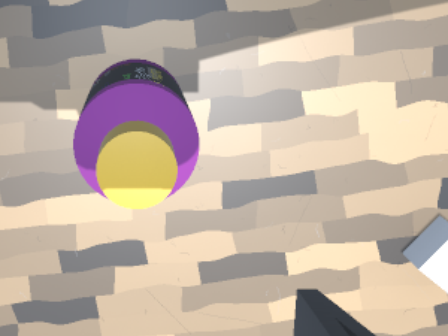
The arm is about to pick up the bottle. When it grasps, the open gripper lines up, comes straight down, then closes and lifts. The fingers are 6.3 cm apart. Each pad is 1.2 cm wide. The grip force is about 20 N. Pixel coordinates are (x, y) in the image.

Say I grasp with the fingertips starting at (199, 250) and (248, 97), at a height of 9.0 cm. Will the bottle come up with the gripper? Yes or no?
No
